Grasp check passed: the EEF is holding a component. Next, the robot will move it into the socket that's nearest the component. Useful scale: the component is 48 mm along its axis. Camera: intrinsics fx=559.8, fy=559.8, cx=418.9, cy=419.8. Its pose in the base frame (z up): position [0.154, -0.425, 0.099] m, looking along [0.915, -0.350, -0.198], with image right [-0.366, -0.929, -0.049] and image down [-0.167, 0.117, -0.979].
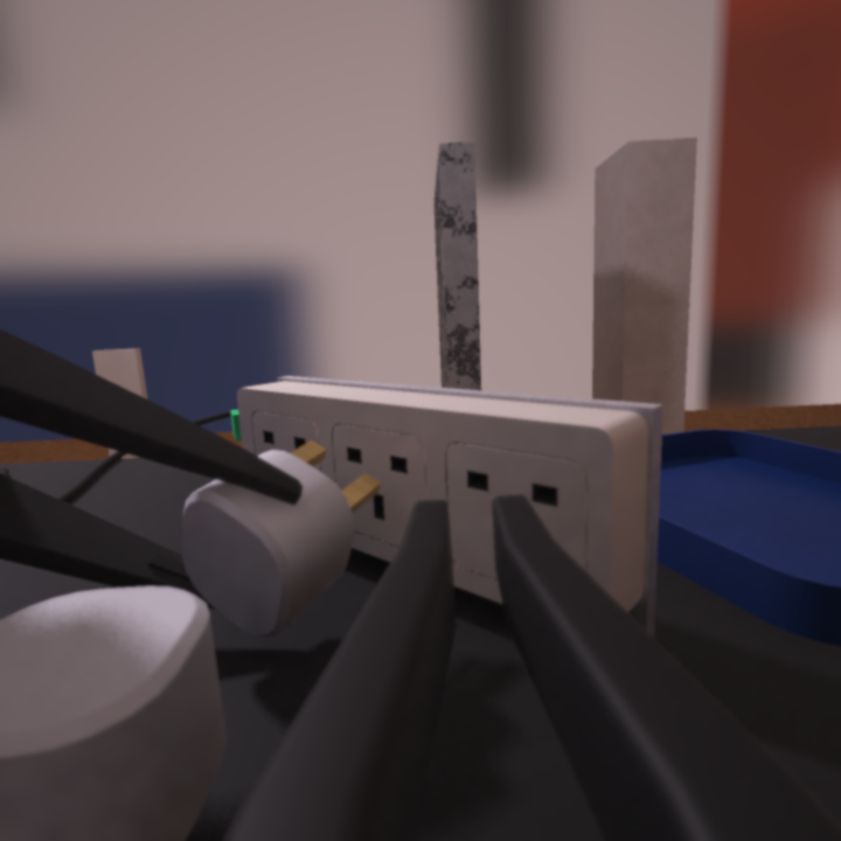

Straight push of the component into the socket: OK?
No. Tilt the component's back end 13 degrees toward the top of the picture and 6 degrees further from the camera, pivoting on its tip. Twist it 27 degrees anticlockwise, as seen from its back end. Move the component 3.9 mm toward the bottom of the picture and 2.4 mm nearer to the camera. Then push it straight in.
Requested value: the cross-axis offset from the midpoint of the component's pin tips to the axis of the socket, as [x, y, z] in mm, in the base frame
[-3.3, -1.7, -2.6]
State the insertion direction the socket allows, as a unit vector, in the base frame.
[0.45, -0.89, 0.00]
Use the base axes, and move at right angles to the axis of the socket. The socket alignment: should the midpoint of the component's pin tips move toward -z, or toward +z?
-z
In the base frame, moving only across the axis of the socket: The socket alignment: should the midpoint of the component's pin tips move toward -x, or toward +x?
-x
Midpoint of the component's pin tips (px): (340, 487)
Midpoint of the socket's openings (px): (377, 486)
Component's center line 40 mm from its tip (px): (251, 552)
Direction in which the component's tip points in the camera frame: [0.50, -0.36, 0.79]
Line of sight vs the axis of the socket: 50 degrees
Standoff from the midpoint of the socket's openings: 13.3 mm
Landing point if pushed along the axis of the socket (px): (369, 477)
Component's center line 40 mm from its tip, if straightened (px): (230, 525)
